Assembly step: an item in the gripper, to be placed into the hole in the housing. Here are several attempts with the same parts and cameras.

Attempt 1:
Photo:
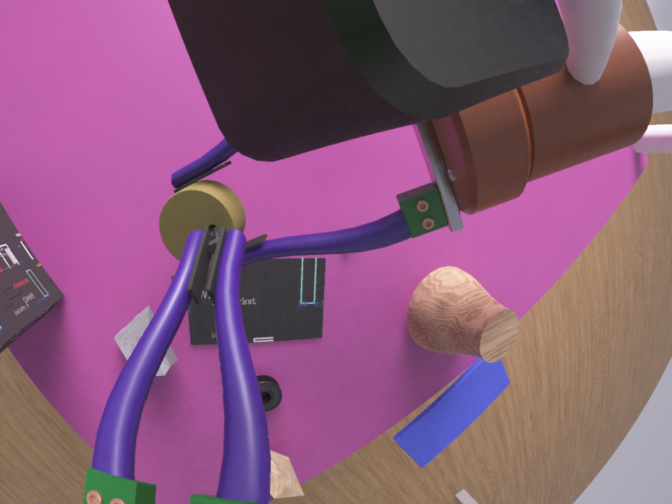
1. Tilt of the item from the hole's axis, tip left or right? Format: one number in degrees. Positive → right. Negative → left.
-16.6
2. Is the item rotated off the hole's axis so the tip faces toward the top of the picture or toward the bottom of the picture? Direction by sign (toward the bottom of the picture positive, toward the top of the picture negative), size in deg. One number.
-1.2
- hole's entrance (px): (212, 229)
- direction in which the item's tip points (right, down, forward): [-0.30, -0.39, 0.87]

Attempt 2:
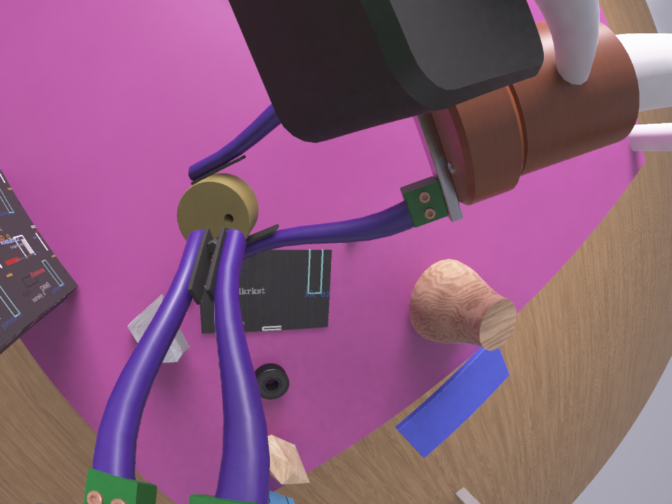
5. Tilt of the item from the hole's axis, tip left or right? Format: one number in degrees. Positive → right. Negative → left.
-0.1
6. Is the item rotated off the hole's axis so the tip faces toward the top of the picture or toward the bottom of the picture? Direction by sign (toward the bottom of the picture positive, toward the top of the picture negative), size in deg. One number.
0.3
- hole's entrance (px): (228, 218)
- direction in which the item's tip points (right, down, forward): [-0.02, -0.39, 0.92]

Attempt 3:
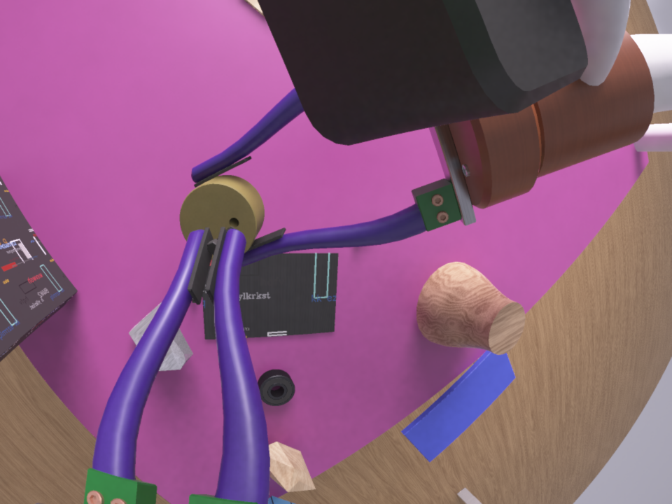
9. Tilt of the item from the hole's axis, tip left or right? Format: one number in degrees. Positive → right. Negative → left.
5.0
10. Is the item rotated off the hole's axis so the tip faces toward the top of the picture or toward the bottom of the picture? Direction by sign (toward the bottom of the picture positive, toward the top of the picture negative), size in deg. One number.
-0.6
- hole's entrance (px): (234, 222)
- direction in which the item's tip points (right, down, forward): [0.07, -0.40, 0.91]

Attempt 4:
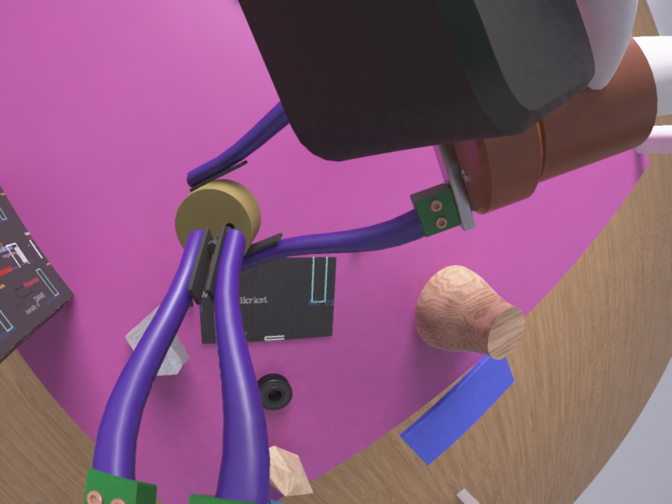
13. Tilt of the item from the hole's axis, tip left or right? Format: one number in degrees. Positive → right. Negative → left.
0.0
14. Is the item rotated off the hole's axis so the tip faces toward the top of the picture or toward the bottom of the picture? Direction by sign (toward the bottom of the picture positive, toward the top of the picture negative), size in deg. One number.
0.0
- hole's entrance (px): (229, 228)
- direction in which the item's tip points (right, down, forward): [-0.01, -0.39, 0.92]

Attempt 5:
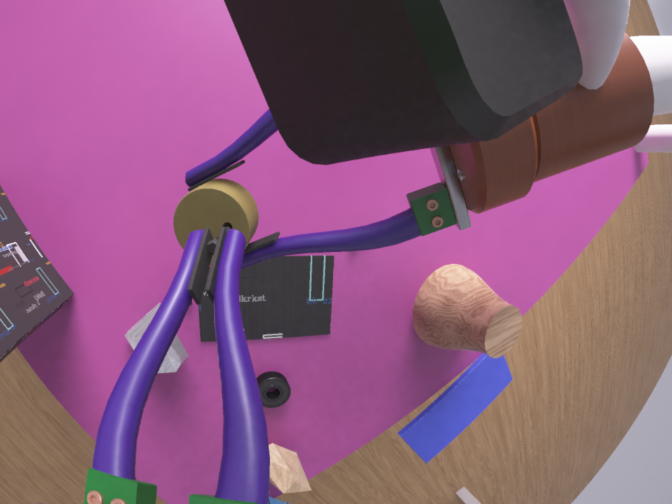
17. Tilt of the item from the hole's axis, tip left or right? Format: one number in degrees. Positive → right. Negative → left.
-0.8
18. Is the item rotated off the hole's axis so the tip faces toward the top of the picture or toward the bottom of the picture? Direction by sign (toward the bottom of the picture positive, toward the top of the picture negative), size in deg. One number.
0.3
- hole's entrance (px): (227, 227)
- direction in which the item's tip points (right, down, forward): [-0.03, -0.39, 0.92]

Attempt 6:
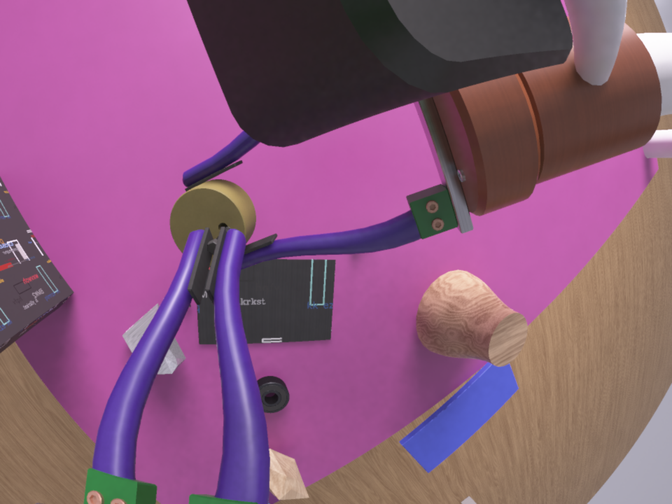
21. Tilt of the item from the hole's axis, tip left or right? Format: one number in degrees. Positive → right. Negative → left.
-1.9
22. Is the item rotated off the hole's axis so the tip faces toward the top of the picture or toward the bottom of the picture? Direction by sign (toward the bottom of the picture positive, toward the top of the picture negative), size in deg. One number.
-0.9
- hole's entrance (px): (223, 227)
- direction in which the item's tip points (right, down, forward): [-0.01, -0.39, 0.92]

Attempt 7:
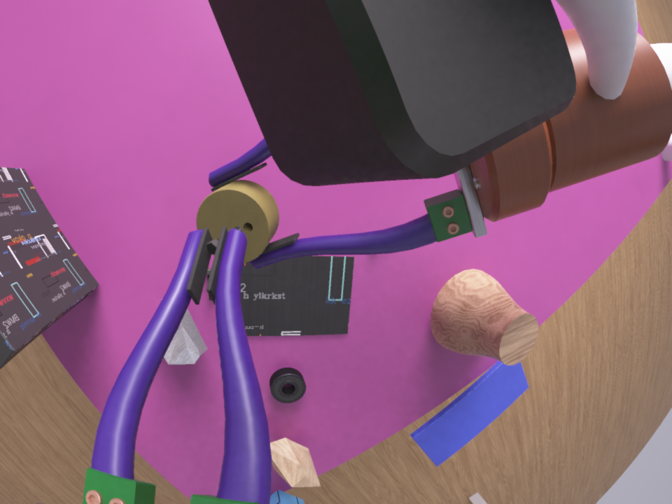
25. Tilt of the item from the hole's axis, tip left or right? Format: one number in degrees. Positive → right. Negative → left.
11.6
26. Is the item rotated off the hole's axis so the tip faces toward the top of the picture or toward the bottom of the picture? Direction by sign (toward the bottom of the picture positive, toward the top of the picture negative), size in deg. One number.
-1.4
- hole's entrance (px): (248, 227)
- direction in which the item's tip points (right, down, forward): [0.27, -0.41, 0.87]

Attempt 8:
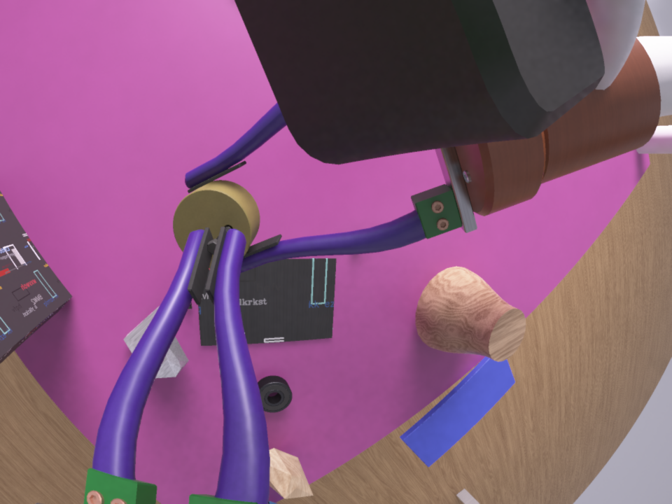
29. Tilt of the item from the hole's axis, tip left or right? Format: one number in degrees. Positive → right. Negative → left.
0.0
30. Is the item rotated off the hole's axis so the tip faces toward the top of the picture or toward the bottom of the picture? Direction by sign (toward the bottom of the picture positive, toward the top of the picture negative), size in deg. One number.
0.0
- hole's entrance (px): (228, 229)
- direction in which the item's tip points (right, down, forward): [-0.01, -0.39, 0.92]
